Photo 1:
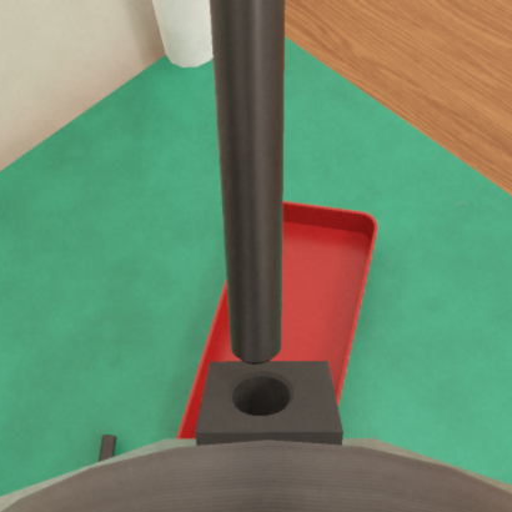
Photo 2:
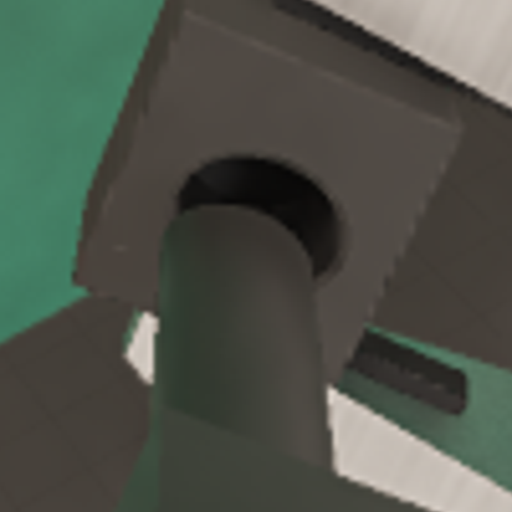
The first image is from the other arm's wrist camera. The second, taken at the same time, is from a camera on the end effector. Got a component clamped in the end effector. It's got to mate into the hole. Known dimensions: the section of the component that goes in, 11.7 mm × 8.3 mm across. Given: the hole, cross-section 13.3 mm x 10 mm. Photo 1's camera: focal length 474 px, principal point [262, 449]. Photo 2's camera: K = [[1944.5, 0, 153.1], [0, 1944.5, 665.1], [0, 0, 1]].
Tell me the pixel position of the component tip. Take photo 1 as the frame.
[256, 349]

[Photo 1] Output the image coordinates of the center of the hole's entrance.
[261, 391]

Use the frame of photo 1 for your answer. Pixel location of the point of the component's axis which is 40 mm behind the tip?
[247, 24]

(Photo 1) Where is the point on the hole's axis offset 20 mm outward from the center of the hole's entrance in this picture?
[259, 273]

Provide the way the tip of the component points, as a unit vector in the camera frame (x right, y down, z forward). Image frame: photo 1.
[0.02, 0.78, 0.62]

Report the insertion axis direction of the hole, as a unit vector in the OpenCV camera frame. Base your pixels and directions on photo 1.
[0.01, 0.79, 0.62]

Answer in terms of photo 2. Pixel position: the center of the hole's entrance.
[258, 226]

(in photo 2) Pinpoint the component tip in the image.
[236, 259]

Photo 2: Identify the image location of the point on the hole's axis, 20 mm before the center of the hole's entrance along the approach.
[265, 324]

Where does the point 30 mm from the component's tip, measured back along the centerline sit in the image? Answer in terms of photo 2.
[242, 433]

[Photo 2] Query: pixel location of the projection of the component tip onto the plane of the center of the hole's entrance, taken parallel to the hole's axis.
[235, 227]

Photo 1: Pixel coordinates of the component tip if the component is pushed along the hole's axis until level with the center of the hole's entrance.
[257, 387]

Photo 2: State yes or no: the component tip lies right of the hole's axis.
No

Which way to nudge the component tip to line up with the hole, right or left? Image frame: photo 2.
Right

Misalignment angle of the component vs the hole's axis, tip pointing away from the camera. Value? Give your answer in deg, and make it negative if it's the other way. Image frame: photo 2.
0
